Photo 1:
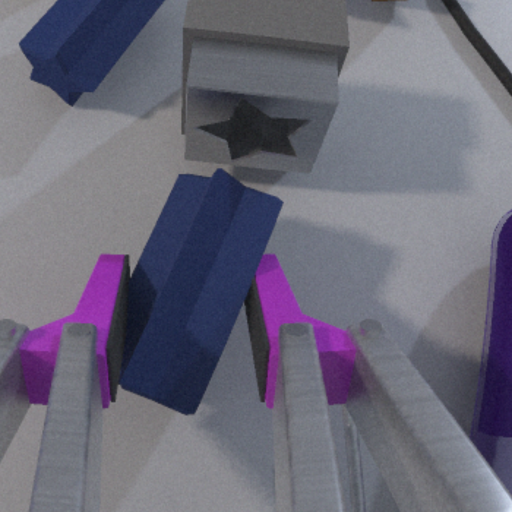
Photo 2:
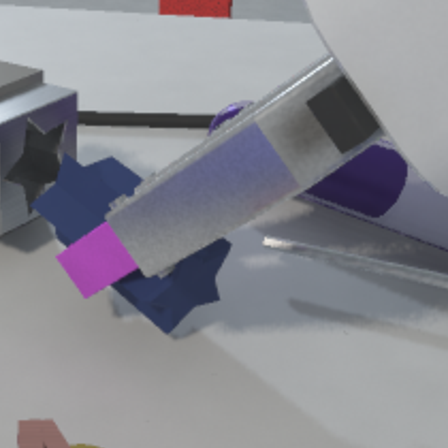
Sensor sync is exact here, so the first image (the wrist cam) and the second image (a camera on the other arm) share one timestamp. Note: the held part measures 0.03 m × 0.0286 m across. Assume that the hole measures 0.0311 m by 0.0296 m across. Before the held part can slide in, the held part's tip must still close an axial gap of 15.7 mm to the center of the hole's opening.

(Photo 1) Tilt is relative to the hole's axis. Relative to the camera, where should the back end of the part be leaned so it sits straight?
Toward the camera
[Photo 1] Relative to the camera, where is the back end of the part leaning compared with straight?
Away from the camera
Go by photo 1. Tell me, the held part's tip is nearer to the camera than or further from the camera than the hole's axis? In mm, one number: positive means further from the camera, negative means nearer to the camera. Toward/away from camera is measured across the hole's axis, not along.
3.8
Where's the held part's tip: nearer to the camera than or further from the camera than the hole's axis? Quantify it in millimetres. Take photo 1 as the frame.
Further, 3.8 mm
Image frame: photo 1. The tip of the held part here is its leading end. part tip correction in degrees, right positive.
-17
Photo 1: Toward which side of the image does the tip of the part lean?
Right
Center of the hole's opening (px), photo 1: (254,135)
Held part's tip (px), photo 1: (235,191)
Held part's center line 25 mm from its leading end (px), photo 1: (198,278)
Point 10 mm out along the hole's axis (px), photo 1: (252,167)
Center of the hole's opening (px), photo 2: (39,163)
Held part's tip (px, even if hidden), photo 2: (71,190)
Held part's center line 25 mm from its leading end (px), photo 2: (120,230)
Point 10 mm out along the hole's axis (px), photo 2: (64,170)
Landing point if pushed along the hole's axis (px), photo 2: (32,178)
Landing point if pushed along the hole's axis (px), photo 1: (240,141)
